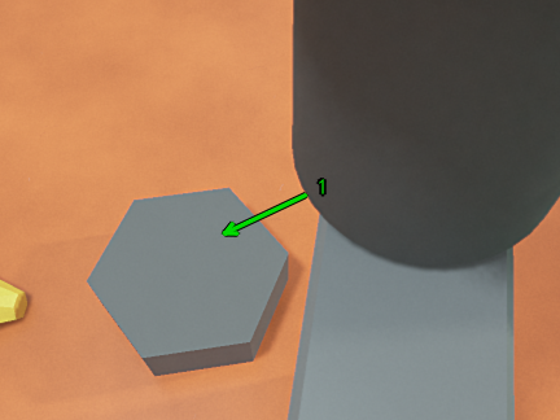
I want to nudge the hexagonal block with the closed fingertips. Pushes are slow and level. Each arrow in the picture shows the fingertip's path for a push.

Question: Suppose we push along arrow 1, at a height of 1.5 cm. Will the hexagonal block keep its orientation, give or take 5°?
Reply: No.
